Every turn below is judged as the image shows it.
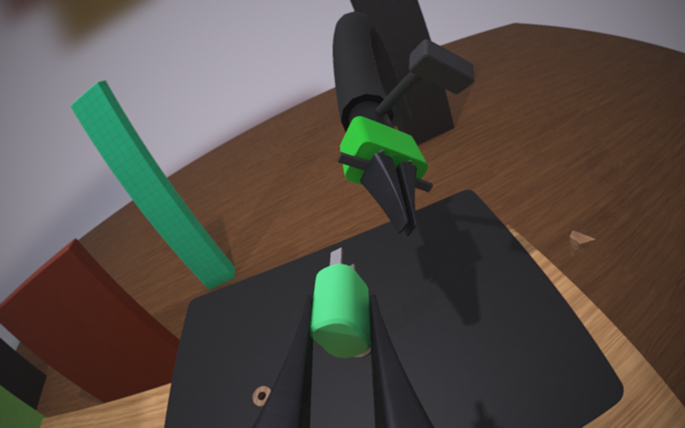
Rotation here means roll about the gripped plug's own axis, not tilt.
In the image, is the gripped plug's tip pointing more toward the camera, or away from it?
away

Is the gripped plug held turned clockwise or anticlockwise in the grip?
anticlockwise

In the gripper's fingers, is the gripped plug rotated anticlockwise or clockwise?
anticlockwise
